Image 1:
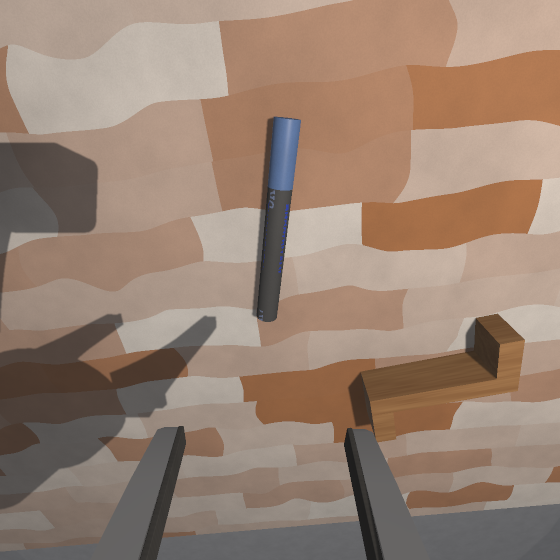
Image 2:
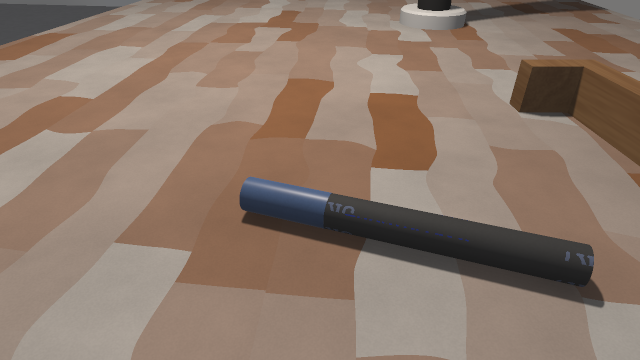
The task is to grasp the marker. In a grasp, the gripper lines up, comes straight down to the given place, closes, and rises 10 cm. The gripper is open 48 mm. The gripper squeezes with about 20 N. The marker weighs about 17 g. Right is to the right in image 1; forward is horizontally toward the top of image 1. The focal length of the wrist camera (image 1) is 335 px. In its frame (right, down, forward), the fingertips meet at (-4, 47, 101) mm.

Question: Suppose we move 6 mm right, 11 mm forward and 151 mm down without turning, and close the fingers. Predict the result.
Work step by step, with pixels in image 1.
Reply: Open fingertips: (244, 227) and (314, 229)
Their height above the table: 8 mm
Way in: clear.
The fingers overlap it by 9 mm from their tips.
Width at the pads: 16 mm
Once gripped, the pads press on it head-on.
Weight: about 17 g
Center of mass: (275, 230), 2 mm horizontally from the middle of where it's gripped
The pads can hold that.
Answer: It's held firmly, and lifts cleanly.

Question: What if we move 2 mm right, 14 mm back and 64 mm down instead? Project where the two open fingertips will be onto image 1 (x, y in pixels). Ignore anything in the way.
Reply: (223, 337) and (322, 339)

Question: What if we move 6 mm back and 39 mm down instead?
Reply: (209, 360) and (326, 362)

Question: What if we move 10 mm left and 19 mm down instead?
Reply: (169, 386) and (306, 388)
